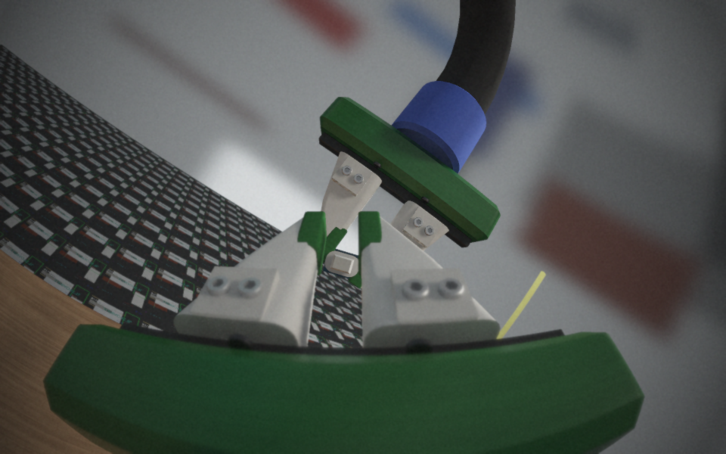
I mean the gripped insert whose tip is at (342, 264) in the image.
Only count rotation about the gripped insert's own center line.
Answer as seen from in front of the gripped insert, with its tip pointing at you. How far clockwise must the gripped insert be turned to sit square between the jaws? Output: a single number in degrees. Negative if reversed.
20
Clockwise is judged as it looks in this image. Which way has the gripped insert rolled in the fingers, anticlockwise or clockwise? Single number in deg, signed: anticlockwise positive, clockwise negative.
20
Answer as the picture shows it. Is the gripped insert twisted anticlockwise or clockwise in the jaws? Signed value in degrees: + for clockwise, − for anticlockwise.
-20
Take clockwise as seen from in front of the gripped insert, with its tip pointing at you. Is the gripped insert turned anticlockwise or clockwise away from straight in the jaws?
Anticlockwise
